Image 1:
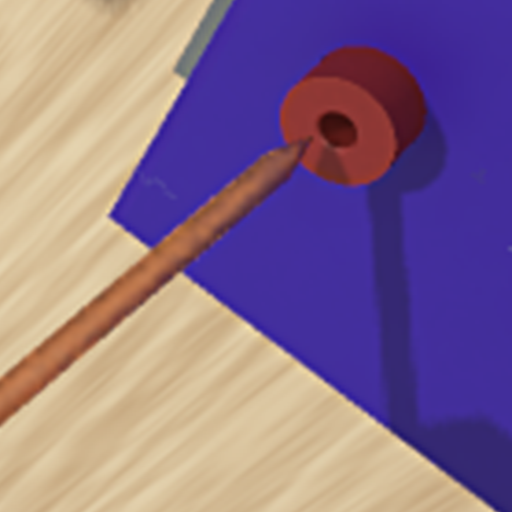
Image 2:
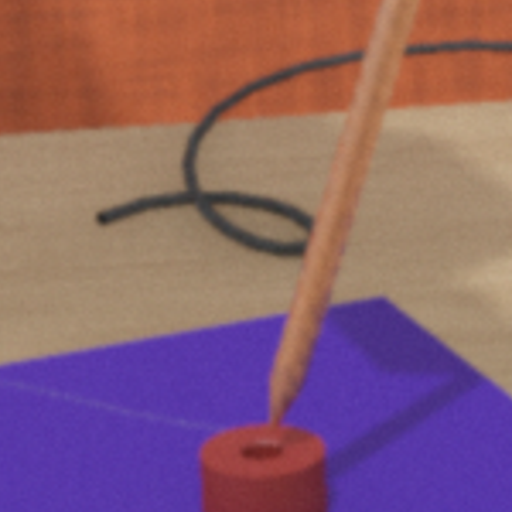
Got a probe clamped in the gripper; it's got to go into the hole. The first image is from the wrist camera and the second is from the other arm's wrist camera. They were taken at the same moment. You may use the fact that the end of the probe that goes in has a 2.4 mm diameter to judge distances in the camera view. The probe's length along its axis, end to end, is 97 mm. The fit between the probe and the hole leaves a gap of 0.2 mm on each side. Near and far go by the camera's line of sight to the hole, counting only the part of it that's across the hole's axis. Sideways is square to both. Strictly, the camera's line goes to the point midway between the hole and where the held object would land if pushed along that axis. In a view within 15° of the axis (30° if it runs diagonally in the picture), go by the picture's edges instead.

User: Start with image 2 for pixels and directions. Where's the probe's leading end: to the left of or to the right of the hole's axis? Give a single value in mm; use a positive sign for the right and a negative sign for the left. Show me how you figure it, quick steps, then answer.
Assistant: Tip at [272, 430], hole at [262, 449]
Gap along the axis ≈ 1.7 mm
Pushed straight in, it lands at [273, 454]
Its miss has a component of 11.2 px to the right
Scale that way ≈ 14.96 px/mm
Offset = 11.2 / 14.96 = 0.7 mm
=> 0.7

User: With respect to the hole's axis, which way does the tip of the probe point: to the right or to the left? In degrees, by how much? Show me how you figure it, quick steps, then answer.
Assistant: Tip at [272, 430]
20 mm back along its center line: [355, 151]
If it were straight, that would be at [259, 140]
The difference has a component of 94.8 px to the right
At about 15.34 px/mm, that's 94.8 / 15.34 = 6.2 mm
Its tail end leans asin(6.2 / 20) = 18° that way, so its tip points to the left
=> 18 degrees left

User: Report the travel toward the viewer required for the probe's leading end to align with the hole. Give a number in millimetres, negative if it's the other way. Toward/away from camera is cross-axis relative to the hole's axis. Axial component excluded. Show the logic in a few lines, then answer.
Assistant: Image 2: tip at [272, 430], hole at [262, 449]
Image 1: tip at [310, 137], hole at [336, 131]
Let g be the gap along the axis, d the offset away from image 2's camera, and s the offset to the right in image 2
s ≈ 0.7 mm
In image 2 it looks 1.2 mm out along the axis: 0.91 g + 0.41 d = 1.2
In image 1 it looks -1.0 mm across the axis (right is positive): 0.98 d - 0.19 s = -1.0
Solving: g = 1.7 mm, d = -0.9 mm
=> -0.9
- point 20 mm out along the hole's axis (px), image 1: [195, 274]
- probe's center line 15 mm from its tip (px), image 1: [163, 262]
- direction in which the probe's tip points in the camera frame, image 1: [0.75, -0.55, 0.36]
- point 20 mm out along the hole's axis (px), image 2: [249, 162]
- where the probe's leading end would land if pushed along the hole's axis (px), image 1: [321, 126]

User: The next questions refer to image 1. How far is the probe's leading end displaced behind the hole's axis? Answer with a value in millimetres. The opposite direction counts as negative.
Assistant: 0.6
